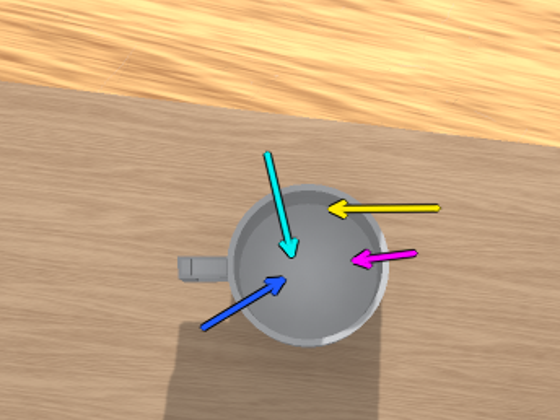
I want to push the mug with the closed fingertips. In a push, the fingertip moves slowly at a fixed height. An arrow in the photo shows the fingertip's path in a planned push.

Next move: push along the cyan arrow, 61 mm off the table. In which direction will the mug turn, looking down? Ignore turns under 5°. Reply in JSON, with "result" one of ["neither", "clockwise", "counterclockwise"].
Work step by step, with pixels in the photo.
The push goes from (267, 154) to (291, 254).
In the photo, it goes mostly down.
The center of mass is at (298, 269).
The push's line passes through the center of mass.
Pushing down, through the center of mass, slides it with almost no turn.
Answer: {"result": "neither"}
